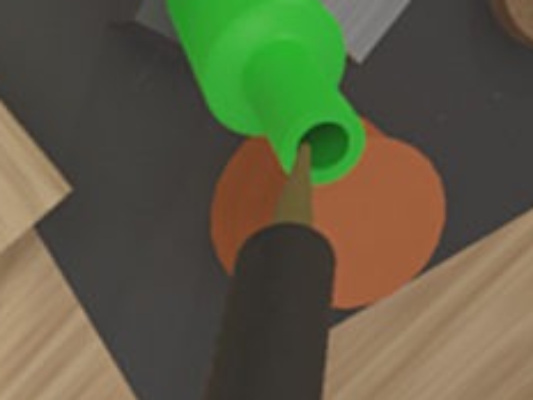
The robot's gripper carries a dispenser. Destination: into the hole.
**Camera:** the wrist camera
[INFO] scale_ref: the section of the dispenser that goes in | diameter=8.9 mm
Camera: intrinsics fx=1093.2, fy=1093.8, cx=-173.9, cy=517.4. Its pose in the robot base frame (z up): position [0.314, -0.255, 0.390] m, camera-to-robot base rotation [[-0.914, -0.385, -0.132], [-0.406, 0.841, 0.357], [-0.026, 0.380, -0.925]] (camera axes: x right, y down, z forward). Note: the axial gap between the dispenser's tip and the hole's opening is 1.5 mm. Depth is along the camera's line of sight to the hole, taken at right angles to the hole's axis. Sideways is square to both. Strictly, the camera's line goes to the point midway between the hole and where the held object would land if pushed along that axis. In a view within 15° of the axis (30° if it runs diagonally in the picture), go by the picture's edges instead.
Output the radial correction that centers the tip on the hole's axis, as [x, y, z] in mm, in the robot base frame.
[-3.4, -1.3, 0.4]

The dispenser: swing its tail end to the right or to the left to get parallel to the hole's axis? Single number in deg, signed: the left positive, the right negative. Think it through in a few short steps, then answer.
Tip at [304, 148]
50 mm back along its center line: [282, 276]
If it were straight, that would be at [371, 260]
The difference has a component of 83.6 px to the left
At about 7.33 px/mm, that's 83.6 / 7.33 = 11.4 mm
Its tail end leans asin(11.4 / 50) = 13° that way, so its tip points to the right
Answer: -13

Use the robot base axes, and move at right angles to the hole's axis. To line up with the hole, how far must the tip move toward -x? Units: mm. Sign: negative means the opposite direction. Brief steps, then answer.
Move to the right ≈ 2.7 mm, along [-0.44, -0.86, 0.26]
Move further from the camera ≈ 2.4 mm, along [-0.90, 0.42, -0.13]
x: 2.7 × -0.44 + 2.4 × -0.9 = -3.3 mm
Answer: +3.3

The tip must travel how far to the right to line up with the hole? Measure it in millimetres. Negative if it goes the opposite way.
+2.7

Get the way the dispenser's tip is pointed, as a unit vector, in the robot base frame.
[-0.18, -0.43, -0.88]

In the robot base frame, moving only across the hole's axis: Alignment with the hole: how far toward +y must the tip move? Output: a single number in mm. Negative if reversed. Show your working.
Move to the right ≈ 2.7 mm, along [-0.44, -0.86, 0.26]
Move further from the camera ≈ 2.4 mm, along [-0.90, 0.42, -0.13]
y: 2.7 × -0.86 + 2.4 × 0.42 = -1.3 mm
Answer: -1.3

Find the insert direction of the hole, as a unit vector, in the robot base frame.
[0.00, -0.29, -0.96]

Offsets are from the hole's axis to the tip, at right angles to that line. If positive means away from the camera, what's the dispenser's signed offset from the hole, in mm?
-2.4 mm

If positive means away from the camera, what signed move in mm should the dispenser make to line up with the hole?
+2.4 mm
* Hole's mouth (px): [322, 146]
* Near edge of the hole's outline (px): [310, 127]
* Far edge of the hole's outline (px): [334, 165]
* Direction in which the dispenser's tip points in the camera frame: [0.37, -0.63, 0.68]
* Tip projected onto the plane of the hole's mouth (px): [302, 145]
